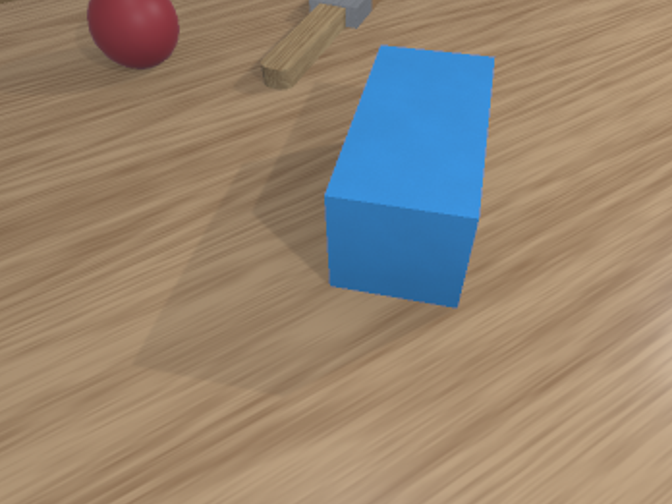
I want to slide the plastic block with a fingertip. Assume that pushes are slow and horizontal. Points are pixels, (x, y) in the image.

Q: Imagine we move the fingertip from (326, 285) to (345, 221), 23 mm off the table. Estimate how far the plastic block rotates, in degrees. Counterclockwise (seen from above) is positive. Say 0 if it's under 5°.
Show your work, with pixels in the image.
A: In the image, it goes mostly up.
The center of mass is at (416, 166).
The push's line passes left of the center of mass.
Pushing up, left of the center of mass, turns it clockwise.
Answer: -12
